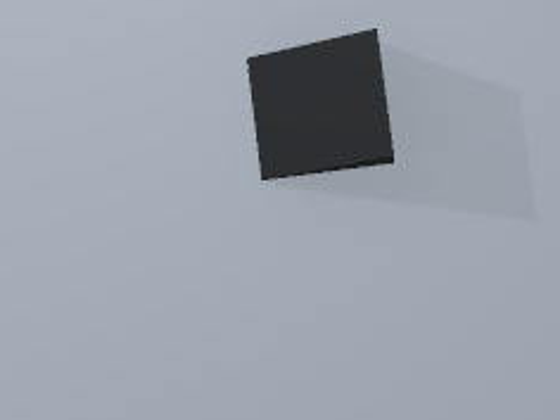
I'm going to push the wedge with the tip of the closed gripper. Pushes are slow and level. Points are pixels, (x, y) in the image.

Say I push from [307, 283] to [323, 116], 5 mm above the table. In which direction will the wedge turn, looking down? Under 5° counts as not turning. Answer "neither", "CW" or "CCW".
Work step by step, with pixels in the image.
In the image, it goes mostly up.
The center of mass is at [337, 105].
The push's line passes left of the center of mass.
Pushing up, left of the center of mass, turns it clockwise.
Answer: CW
